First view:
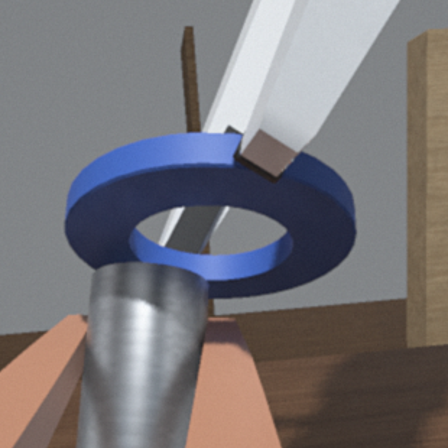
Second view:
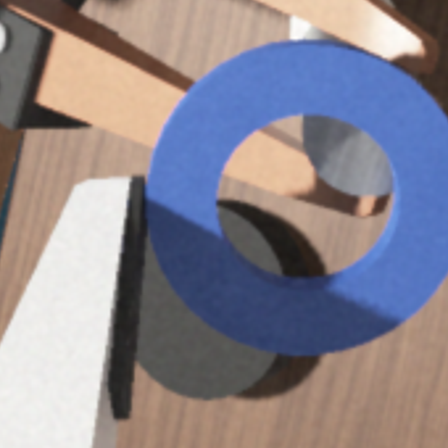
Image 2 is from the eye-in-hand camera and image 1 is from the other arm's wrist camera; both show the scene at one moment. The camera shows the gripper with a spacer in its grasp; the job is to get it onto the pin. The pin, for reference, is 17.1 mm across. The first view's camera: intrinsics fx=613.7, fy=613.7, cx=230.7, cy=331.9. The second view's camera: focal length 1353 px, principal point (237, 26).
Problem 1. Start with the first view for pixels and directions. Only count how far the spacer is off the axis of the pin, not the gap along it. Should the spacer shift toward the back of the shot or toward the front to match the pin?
Toward the back
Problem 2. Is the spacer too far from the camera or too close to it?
Too close to the camera, by 7 mm.
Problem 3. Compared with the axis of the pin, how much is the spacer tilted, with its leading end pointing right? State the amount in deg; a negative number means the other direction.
+1
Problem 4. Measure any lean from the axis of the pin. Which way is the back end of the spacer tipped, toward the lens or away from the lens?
Away from the lens
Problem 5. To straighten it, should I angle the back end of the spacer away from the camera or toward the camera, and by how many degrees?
Toward the camera, 4 degrees
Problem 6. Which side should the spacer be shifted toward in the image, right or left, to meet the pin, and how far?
Left, 8 mm
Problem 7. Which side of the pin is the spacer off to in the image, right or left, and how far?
Right, 8 mm
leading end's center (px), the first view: (211, 247)
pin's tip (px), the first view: (150, 283)
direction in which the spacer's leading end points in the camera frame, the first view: [-0.01, 0.95, -0.32]
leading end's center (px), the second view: (305, 193)
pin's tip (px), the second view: (369, 132)
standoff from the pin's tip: 3 mm
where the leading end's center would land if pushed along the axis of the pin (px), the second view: (304, 184)
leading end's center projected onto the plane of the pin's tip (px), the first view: (210, 271)
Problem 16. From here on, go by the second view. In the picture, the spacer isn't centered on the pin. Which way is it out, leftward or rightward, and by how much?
Leftward, 9 mm
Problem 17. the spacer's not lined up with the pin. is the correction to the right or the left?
to the right
